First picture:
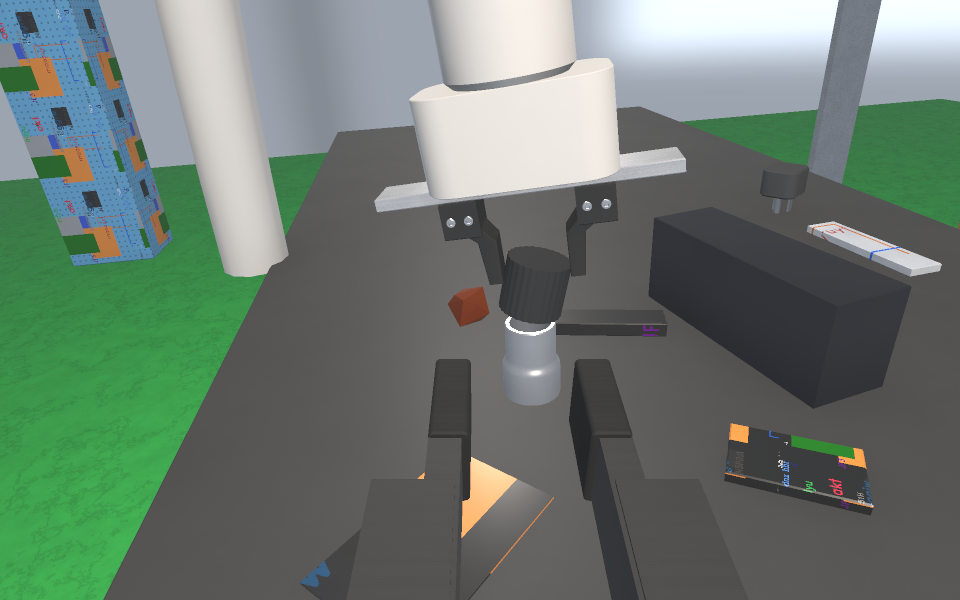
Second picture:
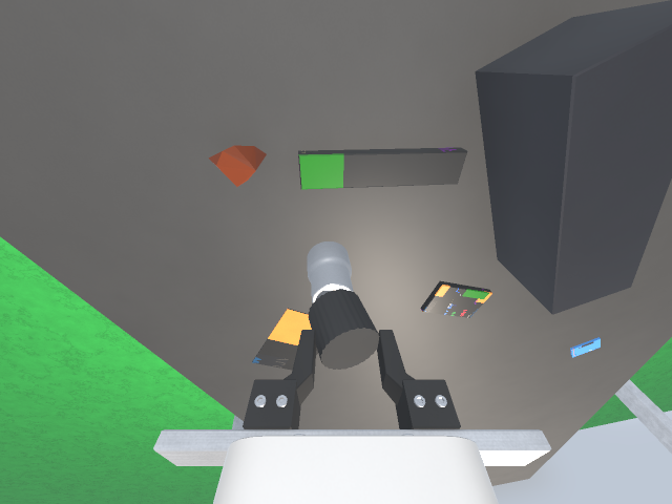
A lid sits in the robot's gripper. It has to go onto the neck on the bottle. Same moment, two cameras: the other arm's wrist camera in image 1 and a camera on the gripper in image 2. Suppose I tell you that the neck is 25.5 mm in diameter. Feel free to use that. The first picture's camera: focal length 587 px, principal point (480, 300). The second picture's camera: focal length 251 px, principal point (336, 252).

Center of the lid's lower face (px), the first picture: (529, 308)
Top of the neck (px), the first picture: (530, 321)
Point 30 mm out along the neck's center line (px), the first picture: (528, 266)
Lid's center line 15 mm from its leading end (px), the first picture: (535, 281)
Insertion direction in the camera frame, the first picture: [0.06, 0.89, 0.45]
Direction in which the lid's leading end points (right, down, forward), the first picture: [-0.14, 0.89, 0.44]
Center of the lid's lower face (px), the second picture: (334, 309)
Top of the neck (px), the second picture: (333, 300)
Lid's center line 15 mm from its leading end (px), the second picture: (343, 330)
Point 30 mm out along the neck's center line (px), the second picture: (339, 345)
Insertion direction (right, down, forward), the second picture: [-0.11, -0.60, 0.80]
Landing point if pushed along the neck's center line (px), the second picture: (333, 300)
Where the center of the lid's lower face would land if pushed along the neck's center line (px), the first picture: (530, 321)
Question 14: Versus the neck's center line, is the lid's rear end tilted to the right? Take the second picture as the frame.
Yes
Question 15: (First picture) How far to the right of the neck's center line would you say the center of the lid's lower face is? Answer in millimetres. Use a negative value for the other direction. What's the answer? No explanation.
0.0
